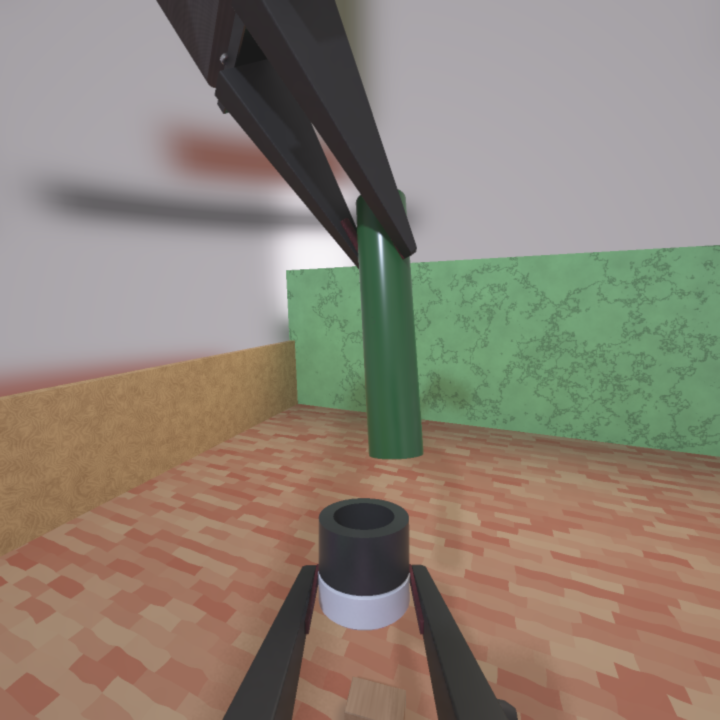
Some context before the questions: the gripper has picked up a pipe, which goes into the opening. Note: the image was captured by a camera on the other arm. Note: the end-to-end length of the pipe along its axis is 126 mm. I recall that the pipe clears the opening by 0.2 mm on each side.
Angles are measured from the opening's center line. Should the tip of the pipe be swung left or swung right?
It should be swung left.
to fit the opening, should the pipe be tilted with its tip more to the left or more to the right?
left
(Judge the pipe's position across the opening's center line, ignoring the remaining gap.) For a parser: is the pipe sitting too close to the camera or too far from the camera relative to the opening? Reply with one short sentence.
It is too far from the camera.
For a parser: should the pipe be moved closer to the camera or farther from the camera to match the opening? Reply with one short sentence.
It should be moved closer to the camera.
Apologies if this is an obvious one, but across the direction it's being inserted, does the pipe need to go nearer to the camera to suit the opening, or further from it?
nearer
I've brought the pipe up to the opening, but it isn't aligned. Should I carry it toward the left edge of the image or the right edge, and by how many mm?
The left edge, 14.4 mm
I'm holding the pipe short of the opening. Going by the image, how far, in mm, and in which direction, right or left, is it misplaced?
14.4 mm, right
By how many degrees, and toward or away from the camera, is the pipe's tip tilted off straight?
4 degrees, toward the camera.
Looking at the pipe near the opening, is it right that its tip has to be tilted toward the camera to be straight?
No
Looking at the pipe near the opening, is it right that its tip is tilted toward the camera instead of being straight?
Yes
